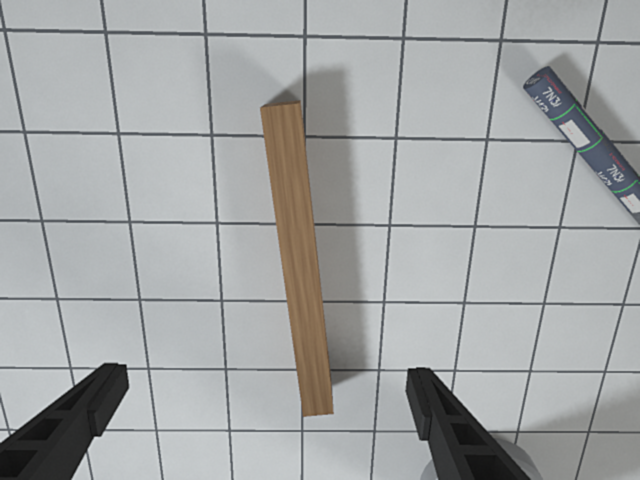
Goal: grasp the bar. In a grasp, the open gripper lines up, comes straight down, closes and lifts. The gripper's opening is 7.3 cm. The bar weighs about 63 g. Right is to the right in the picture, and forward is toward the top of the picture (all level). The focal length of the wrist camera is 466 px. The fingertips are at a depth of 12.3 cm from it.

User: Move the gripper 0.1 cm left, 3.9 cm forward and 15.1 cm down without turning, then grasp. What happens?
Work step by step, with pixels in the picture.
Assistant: Open fingertips: (220, 141) and (355, 144)
Their height above the table: 1.4 cm
Way in: clear.
The fingers overlap it by 1.3 cm from their tips.
Width at the pads: 2.0 cm
Once gripped, the pads press on it about 5° from head-on.
Weight: about 63 g
Center of mass: (301, 270), 7.5 cm horizontally from the middle of where it's gripped
The pads can hold that.
Answer: It's held firmly, and lifts cleanly.

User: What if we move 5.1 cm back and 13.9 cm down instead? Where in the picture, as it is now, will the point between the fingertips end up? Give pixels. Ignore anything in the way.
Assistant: (293, 301)

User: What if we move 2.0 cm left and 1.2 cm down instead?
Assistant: (201, 351)

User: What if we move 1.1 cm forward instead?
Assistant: (266, 340)

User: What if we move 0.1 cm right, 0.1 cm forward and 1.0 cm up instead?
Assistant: (267, 399)
